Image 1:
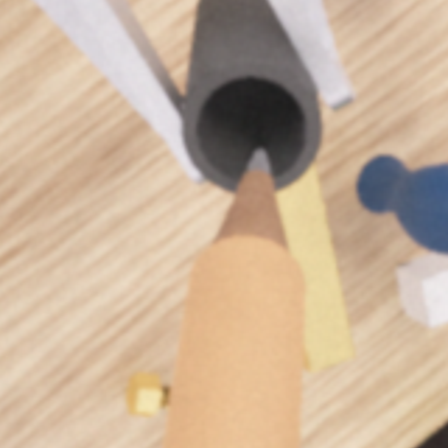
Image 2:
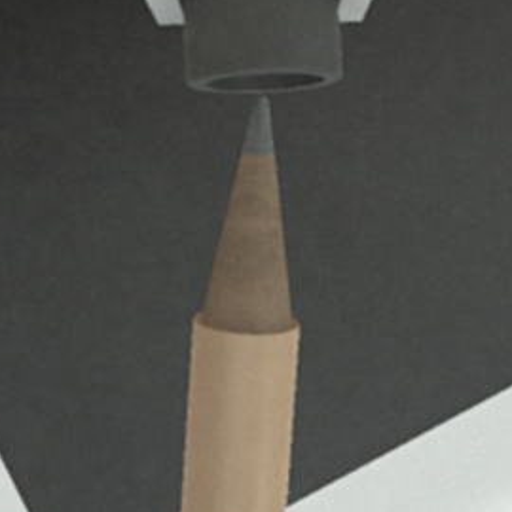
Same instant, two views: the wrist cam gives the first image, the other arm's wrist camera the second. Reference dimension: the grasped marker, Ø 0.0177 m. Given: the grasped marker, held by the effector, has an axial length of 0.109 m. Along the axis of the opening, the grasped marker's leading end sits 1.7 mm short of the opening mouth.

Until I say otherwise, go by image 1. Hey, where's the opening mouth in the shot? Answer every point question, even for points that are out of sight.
(251, 131)
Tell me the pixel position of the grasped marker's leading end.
(260, 154)
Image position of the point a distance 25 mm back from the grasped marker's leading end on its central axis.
(252, 237)
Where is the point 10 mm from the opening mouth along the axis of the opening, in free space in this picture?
(251, 154)
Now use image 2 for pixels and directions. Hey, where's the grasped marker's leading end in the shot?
(262, 96)
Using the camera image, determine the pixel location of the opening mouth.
(264, 82)
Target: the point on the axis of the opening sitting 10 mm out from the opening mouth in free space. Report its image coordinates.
(268, 144)
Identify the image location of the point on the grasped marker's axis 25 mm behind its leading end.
(251, 246)
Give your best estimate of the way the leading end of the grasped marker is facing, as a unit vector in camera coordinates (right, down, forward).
[0.07, -1.00, -0.07]
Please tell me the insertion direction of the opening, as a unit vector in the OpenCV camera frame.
[-0.05, -1.00, 0.02]
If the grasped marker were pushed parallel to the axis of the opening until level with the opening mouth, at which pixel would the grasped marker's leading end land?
(261, 86)
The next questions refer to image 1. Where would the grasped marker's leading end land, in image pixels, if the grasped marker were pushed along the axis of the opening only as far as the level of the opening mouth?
(260, 150)
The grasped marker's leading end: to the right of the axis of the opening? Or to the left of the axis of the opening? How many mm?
1.4 mm right
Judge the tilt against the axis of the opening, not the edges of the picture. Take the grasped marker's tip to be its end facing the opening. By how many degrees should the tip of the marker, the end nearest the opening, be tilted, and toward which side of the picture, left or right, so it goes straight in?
3.3° to the left
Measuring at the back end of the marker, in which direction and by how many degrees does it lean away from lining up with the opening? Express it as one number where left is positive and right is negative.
+3.3°
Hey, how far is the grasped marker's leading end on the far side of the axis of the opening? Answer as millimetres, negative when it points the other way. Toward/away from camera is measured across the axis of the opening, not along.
3.5
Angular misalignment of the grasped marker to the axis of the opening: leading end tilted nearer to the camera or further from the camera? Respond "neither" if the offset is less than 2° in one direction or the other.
Nearer
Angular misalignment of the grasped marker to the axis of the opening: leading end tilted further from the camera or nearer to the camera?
Nearer
